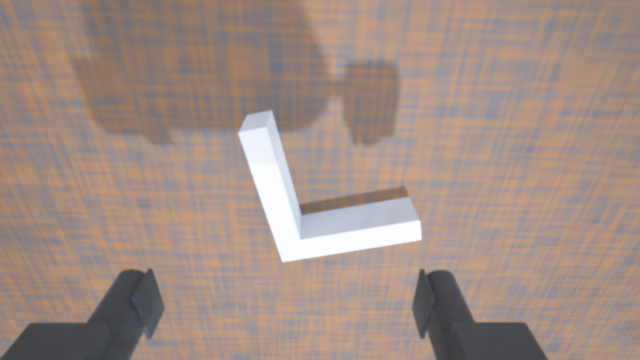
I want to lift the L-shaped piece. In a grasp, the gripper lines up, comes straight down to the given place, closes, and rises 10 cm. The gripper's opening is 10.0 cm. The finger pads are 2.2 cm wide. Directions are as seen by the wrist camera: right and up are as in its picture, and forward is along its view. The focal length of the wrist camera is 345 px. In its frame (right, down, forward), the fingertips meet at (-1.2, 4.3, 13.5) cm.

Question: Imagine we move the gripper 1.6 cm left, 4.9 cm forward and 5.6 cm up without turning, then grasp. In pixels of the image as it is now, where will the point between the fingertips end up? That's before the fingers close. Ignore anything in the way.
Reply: (266, 154)

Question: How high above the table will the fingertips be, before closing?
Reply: 1.9 cm

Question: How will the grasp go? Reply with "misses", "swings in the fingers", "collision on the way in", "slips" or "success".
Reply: success
